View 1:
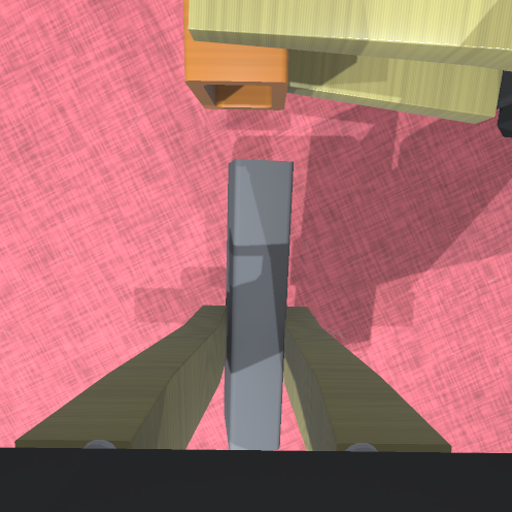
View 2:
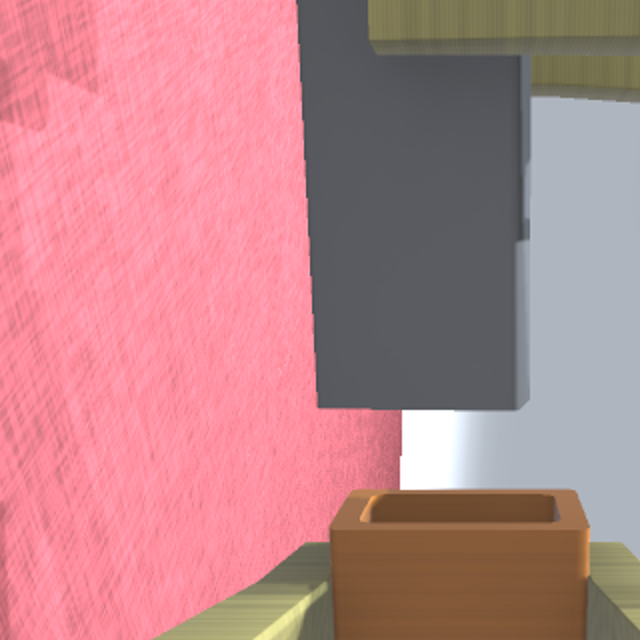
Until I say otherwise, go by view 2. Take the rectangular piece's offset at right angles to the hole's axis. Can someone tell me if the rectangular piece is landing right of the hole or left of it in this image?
It's landing left of it.

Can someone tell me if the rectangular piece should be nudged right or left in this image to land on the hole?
It should be nudged right.

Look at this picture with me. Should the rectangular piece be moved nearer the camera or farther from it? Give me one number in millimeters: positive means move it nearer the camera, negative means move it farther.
-4.9 mm

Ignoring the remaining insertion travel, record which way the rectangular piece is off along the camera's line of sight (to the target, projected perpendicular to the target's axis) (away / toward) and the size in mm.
Toward, 4.9 mm

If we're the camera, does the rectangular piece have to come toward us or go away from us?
away from us
